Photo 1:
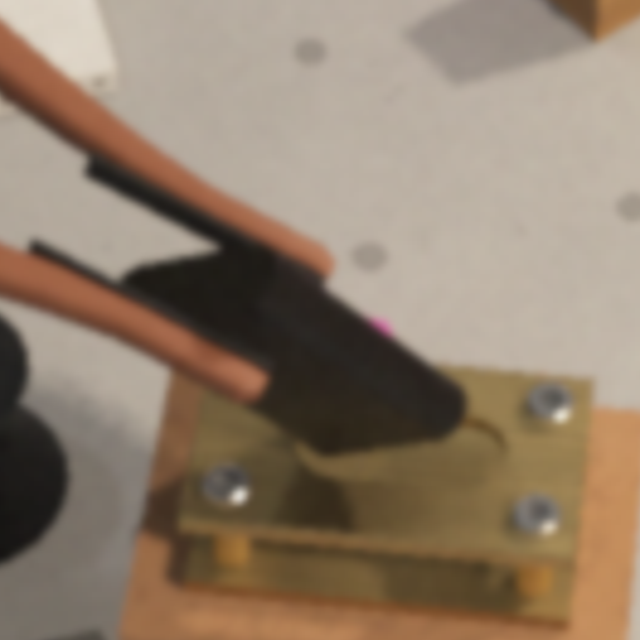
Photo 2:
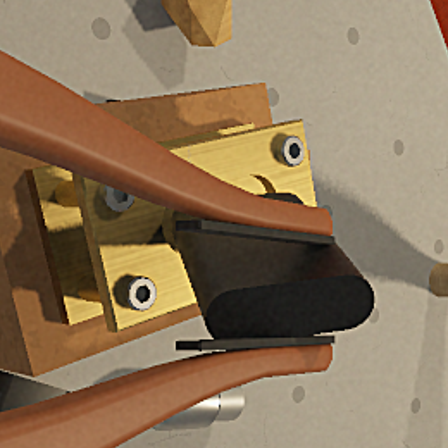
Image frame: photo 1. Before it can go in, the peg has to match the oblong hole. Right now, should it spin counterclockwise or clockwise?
counterclockwise
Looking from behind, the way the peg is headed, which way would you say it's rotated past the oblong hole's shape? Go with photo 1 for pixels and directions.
Clockwise.
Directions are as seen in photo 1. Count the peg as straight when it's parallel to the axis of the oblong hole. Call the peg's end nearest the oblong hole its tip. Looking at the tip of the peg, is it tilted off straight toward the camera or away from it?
Away
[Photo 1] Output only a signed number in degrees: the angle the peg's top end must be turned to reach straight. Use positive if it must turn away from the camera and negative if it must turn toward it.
7.4
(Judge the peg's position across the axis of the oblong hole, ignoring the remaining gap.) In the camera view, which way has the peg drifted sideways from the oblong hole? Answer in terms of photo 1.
To the left
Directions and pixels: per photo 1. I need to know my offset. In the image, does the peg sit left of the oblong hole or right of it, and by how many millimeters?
Left of it, 1.9 mm
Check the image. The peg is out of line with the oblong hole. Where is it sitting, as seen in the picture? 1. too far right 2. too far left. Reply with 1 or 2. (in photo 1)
2
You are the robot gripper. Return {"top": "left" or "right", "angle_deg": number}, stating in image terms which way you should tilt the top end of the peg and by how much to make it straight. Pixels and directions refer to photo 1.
{"top": "right", "angle_deg": 32.1}
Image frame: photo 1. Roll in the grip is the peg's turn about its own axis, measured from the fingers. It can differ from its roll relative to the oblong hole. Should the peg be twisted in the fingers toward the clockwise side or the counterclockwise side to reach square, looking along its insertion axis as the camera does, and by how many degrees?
the clockwise side, 8.3 degrees
